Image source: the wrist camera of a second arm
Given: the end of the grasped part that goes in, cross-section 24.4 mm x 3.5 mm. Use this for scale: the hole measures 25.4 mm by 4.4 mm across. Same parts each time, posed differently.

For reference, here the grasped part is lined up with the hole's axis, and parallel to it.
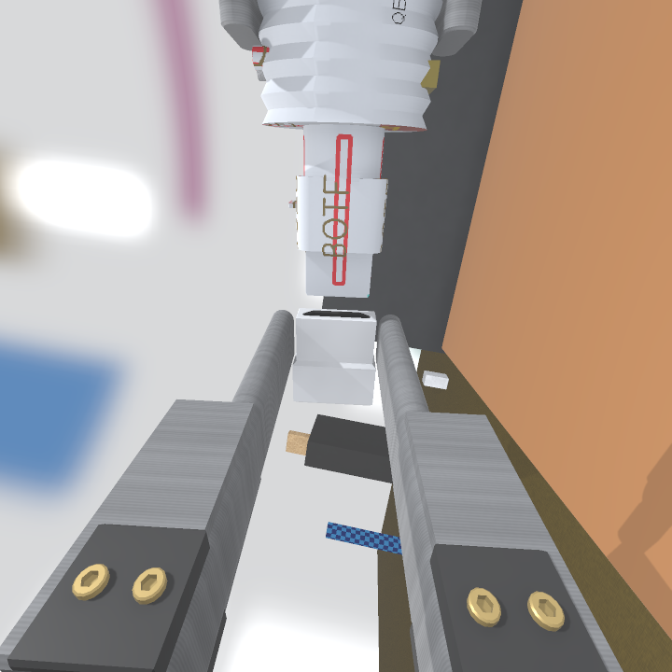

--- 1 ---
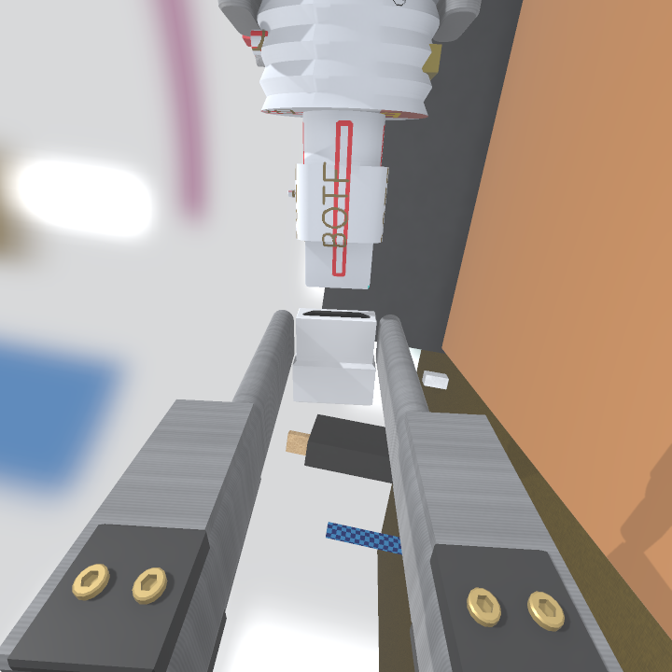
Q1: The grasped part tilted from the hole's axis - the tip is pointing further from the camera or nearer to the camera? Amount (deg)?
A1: 0°
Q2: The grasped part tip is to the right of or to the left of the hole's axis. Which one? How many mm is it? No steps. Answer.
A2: left, 0.1 mm
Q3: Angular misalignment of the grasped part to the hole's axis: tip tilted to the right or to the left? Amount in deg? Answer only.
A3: 0°
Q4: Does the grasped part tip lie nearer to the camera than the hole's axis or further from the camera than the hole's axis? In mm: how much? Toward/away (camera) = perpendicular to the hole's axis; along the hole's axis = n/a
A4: 0.0 mm
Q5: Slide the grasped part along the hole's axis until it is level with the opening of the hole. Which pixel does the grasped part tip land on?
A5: (336, 314)

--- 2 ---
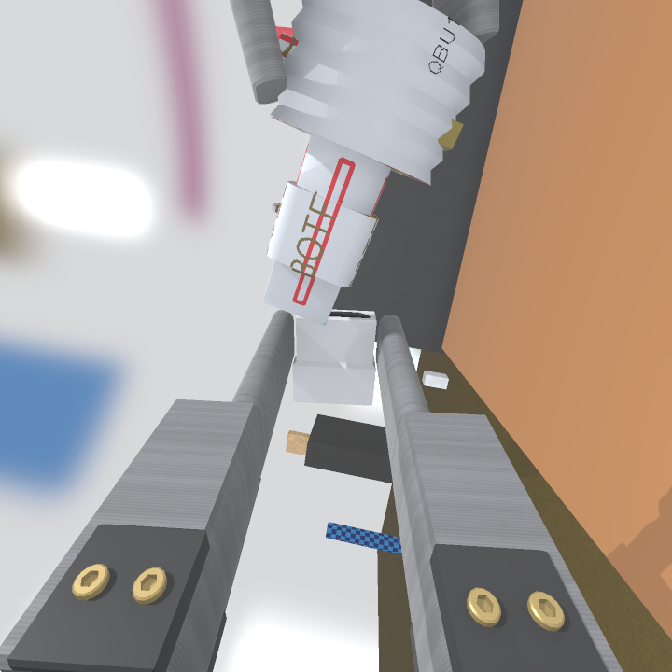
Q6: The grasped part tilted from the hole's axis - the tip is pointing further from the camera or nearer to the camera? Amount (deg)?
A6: further, 2°
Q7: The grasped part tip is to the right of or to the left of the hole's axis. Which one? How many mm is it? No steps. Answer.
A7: left, 16.1 mm
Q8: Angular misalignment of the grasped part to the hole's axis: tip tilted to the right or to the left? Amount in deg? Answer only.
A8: left, 19°
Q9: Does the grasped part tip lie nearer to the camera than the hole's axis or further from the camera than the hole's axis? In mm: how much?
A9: nearer, 8.6 mm
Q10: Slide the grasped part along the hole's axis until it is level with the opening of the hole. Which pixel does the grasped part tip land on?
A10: (294, 322)

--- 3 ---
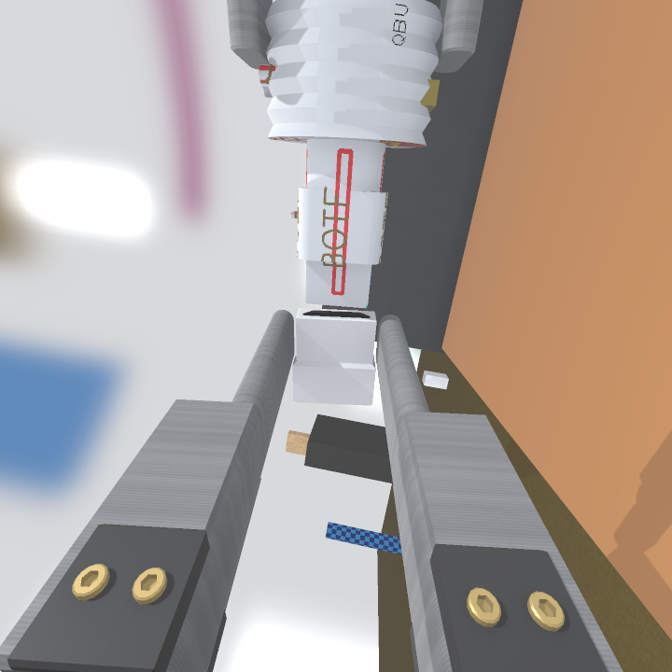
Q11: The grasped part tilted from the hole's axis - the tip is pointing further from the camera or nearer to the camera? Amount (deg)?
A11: nearer, 2°
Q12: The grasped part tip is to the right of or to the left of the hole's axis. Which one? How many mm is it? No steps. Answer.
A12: left, 0.2 mm
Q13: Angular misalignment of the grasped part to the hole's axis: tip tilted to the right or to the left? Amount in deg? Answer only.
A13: left, 1°
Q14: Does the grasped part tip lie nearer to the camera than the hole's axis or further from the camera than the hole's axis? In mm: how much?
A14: 0.0 mm
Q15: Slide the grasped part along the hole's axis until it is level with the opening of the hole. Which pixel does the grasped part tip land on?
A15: (336, 314)

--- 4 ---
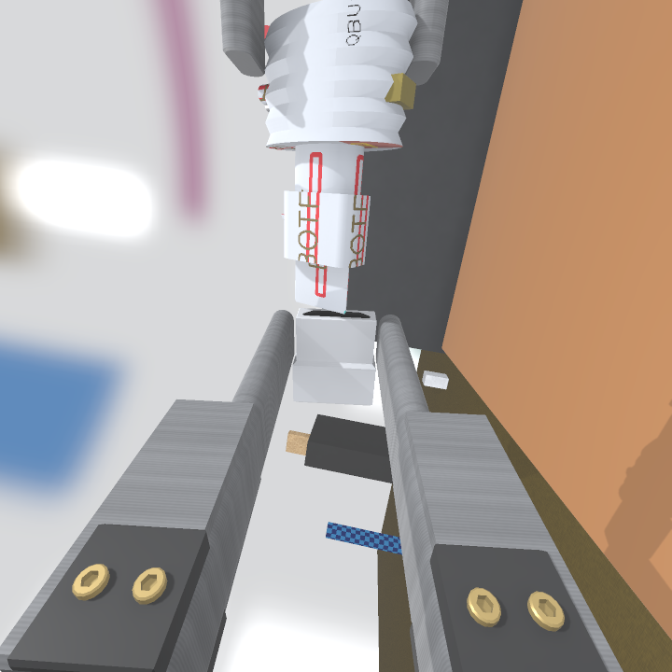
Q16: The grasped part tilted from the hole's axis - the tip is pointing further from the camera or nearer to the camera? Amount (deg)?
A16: nearer, 4°
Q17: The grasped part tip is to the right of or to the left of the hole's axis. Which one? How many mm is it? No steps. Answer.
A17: left, 6.1 mm
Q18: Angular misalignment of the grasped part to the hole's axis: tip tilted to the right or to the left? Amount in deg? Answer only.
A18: left, 1°
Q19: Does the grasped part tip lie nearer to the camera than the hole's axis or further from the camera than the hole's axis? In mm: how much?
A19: further, 0.6 mm
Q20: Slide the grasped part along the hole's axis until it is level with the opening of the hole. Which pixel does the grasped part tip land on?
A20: (321, 313)
